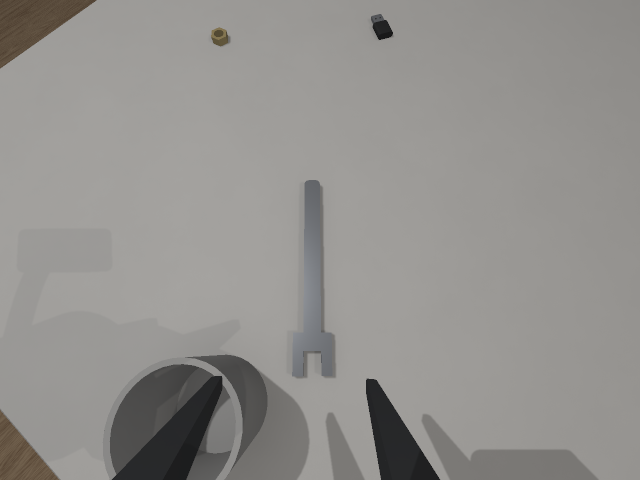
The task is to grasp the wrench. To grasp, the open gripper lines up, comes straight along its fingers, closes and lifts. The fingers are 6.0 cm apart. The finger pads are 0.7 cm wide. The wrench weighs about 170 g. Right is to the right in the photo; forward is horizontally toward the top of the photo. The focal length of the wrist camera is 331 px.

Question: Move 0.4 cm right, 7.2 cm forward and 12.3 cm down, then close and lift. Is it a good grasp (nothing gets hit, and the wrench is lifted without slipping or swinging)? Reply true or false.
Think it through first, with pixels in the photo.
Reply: Open fingertips: (276, 275) and (347, 276)
Their height above the table: 0.7 cm
Way in: clear.
The fingers overlap it by 0.3 cm from their tips.
Width at the pads: 1.3 cm
Once gripped, the pads press on it head-on.
Weight: about 170 g
Center of mass: (312, 279)
The pads can hold that.
Answer: true
